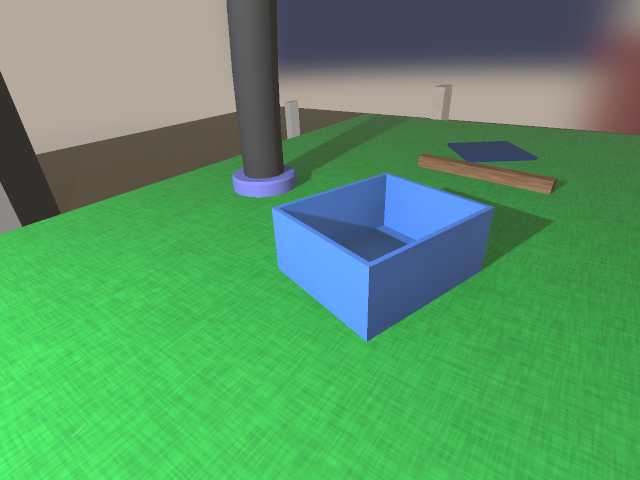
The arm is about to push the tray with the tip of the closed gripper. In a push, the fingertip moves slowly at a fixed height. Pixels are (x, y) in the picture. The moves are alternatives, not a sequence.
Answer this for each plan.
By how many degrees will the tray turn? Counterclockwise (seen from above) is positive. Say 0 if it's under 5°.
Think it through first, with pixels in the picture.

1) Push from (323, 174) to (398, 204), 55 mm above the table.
Center of mass: (378, 247)
Looking along the push, its line passes 23 mm left of the center of mass.
Pushing on the left turns it clockwise.
Answer: -29

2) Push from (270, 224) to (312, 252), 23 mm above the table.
Center of mass: (378, 247)
Looking along the push, its line passes 49 mm right of the center of mass.
Pushing on the right turns it counterclockwise.
Answer: 22

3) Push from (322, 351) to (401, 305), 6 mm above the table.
Center of mass: (378, 247)
Looking along the push, its line passes 51 mm right of the center of mass.
Pushing on the right turns it counterclockwise.
Answer: 26

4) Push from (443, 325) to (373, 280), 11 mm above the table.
Center of mass: (378, 247)
Looking along the push, its line passes 25 mm left of the center of mass.
Pushing on the left turns it clockwise.
Answer: -26
